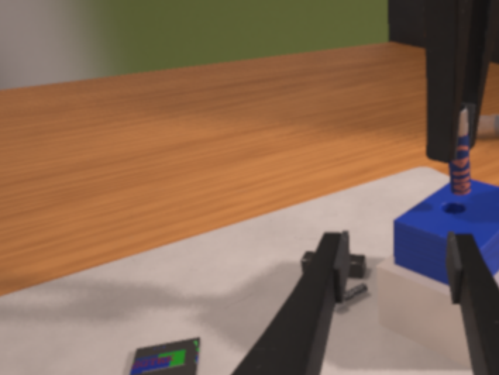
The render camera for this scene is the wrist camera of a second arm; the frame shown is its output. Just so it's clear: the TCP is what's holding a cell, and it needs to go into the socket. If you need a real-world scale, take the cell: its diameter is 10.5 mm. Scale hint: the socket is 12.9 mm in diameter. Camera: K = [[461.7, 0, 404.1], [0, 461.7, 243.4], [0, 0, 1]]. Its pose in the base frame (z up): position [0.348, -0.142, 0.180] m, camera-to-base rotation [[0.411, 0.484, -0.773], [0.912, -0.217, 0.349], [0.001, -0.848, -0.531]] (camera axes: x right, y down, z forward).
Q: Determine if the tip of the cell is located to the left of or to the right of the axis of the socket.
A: Right

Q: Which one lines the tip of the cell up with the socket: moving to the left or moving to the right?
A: Left

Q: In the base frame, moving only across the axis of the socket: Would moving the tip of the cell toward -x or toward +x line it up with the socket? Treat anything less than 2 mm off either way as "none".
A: none

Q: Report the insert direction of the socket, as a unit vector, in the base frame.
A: [0.00, 0.00, -1.00]

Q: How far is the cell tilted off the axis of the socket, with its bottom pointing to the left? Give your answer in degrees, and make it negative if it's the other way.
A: -7

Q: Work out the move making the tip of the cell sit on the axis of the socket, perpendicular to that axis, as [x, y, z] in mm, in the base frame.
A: [-1.1, -3.3, 0.0]

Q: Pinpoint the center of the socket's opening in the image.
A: x=453, y=207

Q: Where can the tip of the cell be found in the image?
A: x=460, y=190

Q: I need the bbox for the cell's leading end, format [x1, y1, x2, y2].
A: [451, 184, 470, 195]

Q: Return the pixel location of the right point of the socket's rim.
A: x=465, y=208

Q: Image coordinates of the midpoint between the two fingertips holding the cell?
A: x=451, y=153

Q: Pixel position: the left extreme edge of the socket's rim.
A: x=440, y=206

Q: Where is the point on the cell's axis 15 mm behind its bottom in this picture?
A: x=459, y=164

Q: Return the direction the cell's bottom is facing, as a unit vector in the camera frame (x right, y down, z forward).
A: [0.14, 0.77, 0.63]

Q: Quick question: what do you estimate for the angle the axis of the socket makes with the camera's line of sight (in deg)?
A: 63 deg

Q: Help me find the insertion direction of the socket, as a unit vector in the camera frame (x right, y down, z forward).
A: [0.00, 0.85, 0.53]

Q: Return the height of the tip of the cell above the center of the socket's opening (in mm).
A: 9.9 mm

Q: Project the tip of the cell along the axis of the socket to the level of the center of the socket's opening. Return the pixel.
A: x=459, y=207

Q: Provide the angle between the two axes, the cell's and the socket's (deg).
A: 11 deg
